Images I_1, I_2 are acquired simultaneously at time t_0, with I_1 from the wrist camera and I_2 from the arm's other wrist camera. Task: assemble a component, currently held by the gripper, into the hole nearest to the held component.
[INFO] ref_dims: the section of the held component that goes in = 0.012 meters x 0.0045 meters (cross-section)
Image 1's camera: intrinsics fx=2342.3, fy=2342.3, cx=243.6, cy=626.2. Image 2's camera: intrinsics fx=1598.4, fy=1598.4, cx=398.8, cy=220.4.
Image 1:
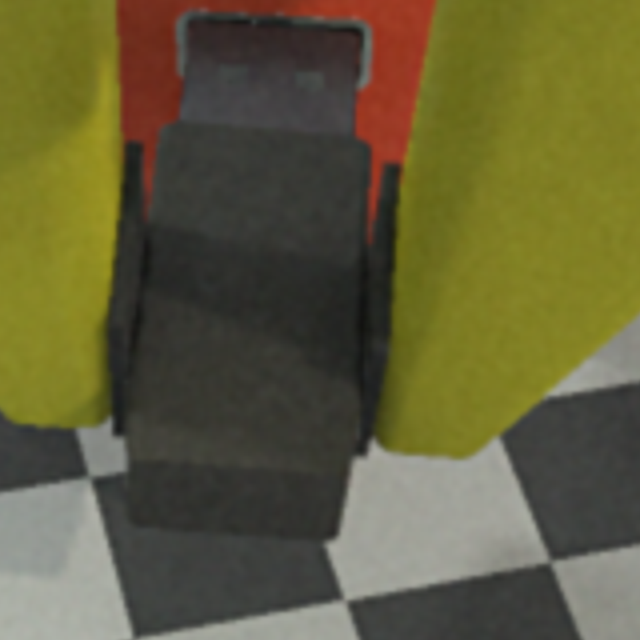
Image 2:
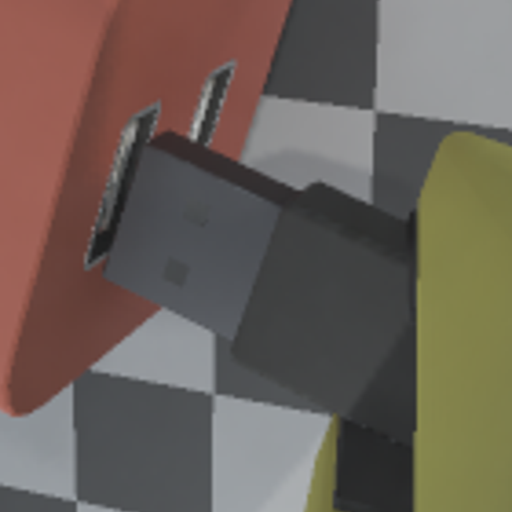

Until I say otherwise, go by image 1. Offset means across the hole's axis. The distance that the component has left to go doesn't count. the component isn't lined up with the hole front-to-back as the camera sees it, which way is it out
forward, toward the camera
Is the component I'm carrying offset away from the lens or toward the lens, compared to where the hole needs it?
It's offset toward the lens.
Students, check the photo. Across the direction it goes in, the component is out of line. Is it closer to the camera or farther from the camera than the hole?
Closer
